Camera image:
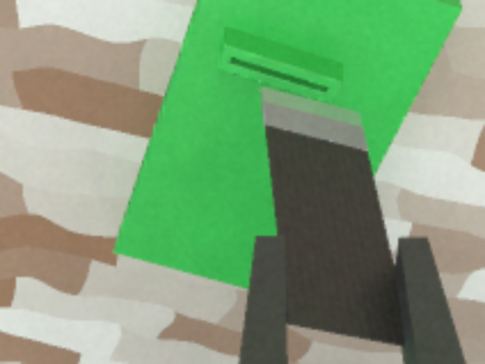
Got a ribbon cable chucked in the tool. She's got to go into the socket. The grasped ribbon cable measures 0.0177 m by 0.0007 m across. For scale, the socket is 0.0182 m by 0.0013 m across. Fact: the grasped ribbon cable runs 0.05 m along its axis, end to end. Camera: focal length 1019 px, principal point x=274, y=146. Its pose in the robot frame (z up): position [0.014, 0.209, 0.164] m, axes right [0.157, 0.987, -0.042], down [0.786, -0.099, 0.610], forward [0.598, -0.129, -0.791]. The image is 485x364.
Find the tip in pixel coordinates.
x=310, y=101
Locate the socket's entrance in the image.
x=279, y=76
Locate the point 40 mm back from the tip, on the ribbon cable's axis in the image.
x=341, y=279
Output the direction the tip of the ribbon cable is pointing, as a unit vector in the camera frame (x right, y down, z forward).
[-0.08, -0.64, 0.76]
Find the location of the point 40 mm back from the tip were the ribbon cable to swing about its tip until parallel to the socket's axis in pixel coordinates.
x=306, y=271
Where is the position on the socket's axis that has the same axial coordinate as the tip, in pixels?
x=276, y=114
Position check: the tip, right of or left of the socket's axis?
Right
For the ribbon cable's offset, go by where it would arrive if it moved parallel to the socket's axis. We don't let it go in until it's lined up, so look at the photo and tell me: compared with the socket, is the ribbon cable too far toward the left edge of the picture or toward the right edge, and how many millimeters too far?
Toward the right edge, 5.6 mm
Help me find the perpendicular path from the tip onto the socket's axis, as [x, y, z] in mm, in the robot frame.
[1.9, -6.1, 0.0]
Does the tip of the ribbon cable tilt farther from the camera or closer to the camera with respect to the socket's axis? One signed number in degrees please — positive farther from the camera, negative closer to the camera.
-2
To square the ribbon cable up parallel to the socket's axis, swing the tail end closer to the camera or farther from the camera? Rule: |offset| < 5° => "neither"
neither
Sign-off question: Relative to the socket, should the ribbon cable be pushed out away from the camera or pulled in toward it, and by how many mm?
Out away from the camera, 3.0 mm
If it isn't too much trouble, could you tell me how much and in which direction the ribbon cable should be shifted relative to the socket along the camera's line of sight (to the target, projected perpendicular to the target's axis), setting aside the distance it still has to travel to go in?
3.0 mm away from the camera
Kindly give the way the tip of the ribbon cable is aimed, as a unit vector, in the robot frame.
[-0.06, -0.11, -0.99]
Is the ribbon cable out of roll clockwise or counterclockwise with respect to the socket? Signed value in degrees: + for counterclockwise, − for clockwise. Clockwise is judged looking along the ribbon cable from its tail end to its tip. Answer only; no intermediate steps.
-2
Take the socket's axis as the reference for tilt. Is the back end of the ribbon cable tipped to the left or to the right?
right
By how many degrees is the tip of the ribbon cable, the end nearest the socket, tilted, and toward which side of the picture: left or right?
7° to the left
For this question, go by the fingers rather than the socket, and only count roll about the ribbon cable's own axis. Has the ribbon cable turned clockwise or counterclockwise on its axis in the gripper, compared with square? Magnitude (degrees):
Clockwise, 20°
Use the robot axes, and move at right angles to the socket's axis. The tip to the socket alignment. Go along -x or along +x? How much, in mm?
+x, 1.9 mm
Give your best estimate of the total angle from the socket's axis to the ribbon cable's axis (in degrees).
7°
